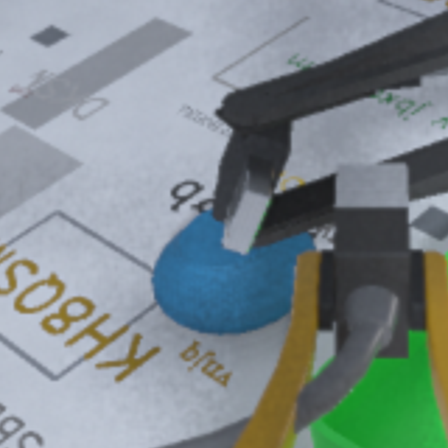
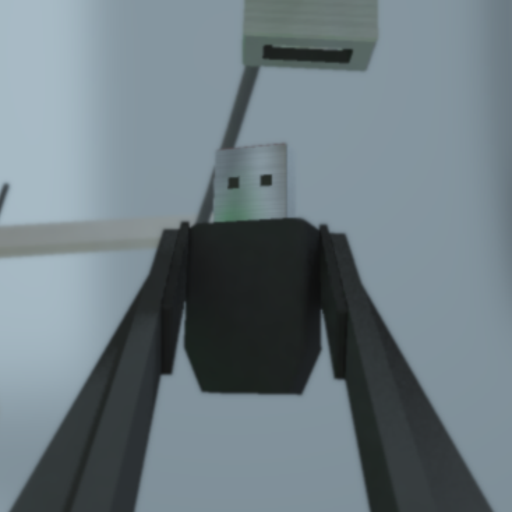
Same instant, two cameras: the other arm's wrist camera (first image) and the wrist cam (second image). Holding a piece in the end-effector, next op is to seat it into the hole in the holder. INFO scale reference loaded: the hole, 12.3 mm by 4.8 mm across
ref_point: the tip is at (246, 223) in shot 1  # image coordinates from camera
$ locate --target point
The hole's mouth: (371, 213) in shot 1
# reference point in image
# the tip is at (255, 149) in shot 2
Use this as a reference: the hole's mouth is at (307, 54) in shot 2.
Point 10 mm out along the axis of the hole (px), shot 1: (371, 181)
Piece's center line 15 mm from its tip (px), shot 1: (251, 176)
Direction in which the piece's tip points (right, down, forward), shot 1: [0.03, 0.52, -0.85]
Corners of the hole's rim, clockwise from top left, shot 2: (263, 44), (353, 49), (349, 63), (262, 59)
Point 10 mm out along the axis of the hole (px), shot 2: (305, 122)
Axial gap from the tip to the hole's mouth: 7.3 mm
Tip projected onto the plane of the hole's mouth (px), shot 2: (257, 106)
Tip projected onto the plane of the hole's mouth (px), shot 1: (242, 247)
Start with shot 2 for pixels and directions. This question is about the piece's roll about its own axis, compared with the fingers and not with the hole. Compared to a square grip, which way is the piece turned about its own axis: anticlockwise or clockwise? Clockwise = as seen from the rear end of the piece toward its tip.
Anticlockwise
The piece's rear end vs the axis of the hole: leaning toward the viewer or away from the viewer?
Away
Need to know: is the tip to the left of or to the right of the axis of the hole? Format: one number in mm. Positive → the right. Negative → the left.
-7.1
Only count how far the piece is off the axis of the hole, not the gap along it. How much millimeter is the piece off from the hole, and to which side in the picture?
7.1 mm to the left
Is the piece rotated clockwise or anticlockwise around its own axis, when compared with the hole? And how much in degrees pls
Anticlockwise, 22°
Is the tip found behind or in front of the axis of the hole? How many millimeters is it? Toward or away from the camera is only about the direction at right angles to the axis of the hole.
Behind, 20.4 mm
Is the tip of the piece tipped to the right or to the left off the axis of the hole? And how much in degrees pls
Left, 2°
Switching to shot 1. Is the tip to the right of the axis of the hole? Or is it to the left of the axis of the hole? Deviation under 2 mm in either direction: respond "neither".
Left
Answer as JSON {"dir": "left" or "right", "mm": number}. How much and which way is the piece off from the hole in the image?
{"dir": "left", "mm": 19.9}
